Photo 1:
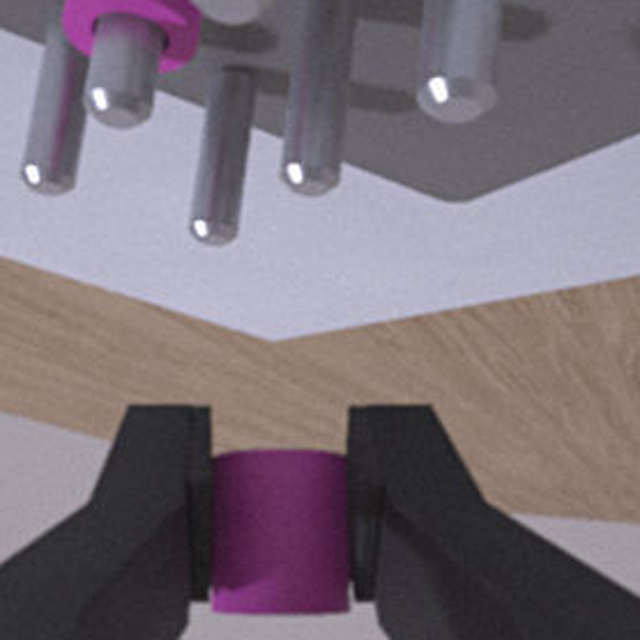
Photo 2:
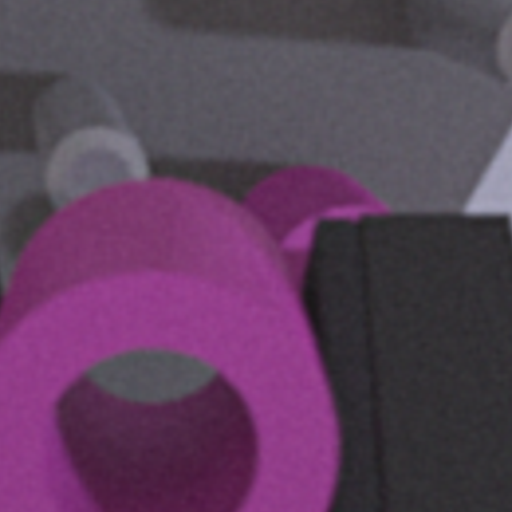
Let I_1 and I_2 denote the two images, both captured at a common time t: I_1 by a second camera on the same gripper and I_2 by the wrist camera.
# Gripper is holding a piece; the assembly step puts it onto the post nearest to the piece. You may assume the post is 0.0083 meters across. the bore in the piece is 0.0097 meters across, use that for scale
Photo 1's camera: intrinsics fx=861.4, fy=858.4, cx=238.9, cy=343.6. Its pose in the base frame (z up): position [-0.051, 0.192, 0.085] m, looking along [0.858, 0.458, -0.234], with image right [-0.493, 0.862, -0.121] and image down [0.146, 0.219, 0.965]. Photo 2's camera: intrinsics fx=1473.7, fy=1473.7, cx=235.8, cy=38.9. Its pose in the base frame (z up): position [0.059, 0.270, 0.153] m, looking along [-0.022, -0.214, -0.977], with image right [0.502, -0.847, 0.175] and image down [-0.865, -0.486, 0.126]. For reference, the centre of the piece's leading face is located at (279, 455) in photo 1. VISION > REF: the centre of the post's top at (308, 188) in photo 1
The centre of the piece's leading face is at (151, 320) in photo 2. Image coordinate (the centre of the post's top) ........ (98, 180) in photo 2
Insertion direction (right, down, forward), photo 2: [-0.17, -0.13, 0.98]
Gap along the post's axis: 36 mm
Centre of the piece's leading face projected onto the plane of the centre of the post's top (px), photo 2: (98, 180)
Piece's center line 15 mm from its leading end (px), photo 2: (151, 422)
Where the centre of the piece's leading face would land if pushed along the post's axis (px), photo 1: (308, 188)
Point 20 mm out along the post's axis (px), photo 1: (292, 331)
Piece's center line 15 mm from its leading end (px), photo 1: (280, 580)
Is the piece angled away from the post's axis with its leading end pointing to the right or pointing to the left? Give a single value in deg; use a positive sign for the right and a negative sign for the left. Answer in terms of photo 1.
-6.9
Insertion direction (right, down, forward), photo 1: [0.12, -0.96, 0.23]
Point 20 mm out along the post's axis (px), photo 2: (123, 246)
